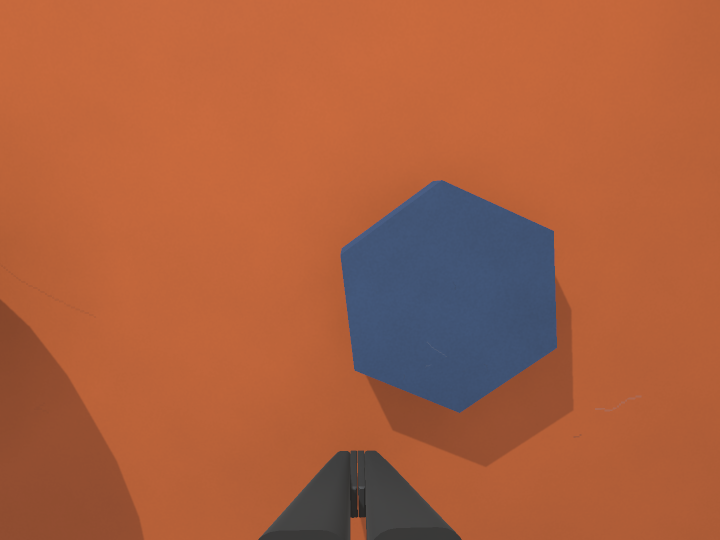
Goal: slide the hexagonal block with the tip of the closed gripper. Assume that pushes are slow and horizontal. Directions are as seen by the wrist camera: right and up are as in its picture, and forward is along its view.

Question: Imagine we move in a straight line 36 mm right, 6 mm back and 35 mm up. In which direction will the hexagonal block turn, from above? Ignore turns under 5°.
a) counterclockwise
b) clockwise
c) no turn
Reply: a
